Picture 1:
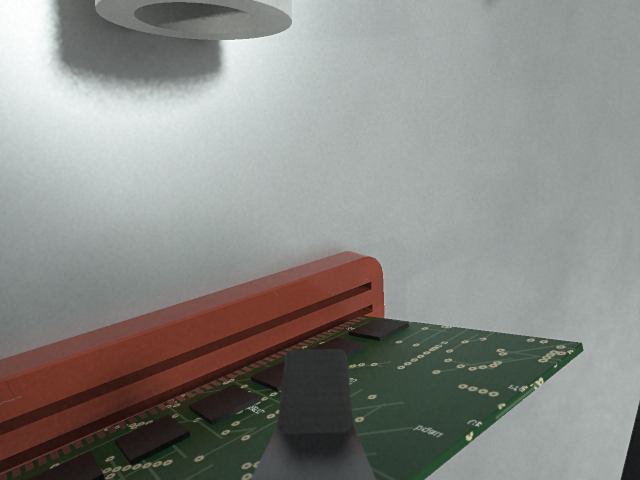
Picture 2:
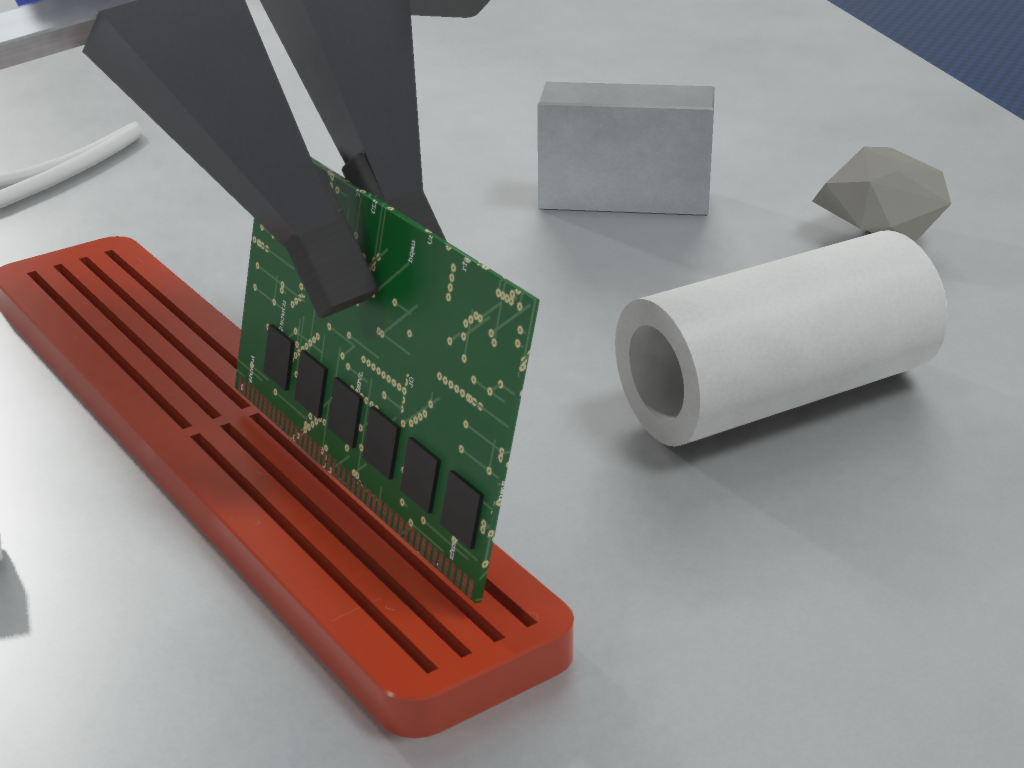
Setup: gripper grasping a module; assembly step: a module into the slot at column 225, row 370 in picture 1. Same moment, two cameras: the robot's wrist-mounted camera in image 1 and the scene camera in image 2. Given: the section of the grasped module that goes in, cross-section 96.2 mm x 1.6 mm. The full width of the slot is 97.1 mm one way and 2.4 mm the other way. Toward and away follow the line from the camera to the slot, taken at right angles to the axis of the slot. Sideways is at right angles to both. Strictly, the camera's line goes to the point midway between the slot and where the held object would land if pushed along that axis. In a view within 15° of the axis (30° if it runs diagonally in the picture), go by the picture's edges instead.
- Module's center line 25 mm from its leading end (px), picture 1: (256, 417)
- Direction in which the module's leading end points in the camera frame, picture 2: [-0.17, 0.91, 0.38]
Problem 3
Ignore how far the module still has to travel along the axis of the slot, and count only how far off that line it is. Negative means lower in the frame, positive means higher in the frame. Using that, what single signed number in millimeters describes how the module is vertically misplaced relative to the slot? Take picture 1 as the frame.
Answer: -6.0 mm
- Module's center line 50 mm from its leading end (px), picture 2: (379, 254)
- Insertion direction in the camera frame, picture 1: [-0.61, -0.17, 0.77]
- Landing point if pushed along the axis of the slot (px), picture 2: (346, 498)
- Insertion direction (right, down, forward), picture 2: [0.01, 0.86, 0.51]
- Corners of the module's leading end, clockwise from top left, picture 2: (239, 392), (245, 392), (474, 595), (467, 597)
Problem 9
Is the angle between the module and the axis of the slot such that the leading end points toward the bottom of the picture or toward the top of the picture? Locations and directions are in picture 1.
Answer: Down
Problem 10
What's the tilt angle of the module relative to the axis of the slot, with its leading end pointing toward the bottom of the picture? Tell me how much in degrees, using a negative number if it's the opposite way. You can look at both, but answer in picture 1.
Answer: 7
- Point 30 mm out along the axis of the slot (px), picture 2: (353, 387)
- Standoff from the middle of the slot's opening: 3.5 mm
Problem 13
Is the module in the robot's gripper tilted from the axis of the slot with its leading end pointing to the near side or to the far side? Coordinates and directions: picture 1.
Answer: Far side
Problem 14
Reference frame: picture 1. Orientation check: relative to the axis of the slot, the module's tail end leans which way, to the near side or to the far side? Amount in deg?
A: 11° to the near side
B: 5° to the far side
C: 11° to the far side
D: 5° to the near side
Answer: A
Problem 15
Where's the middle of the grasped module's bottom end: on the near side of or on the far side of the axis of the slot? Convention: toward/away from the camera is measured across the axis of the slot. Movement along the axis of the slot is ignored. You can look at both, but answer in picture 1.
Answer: Near side
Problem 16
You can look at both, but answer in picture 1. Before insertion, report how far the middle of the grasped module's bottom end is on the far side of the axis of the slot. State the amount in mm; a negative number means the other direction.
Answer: -3.8
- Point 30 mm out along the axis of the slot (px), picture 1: (298, 432)
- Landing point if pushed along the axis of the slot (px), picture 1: (197, 382)
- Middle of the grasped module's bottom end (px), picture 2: (345, 484)
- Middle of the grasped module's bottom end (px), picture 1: (203, 388)
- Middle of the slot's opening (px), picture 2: (363, 514)
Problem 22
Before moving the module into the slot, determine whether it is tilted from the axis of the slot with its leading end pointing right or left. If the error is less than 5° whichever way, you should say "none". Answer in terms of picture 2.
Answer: Left
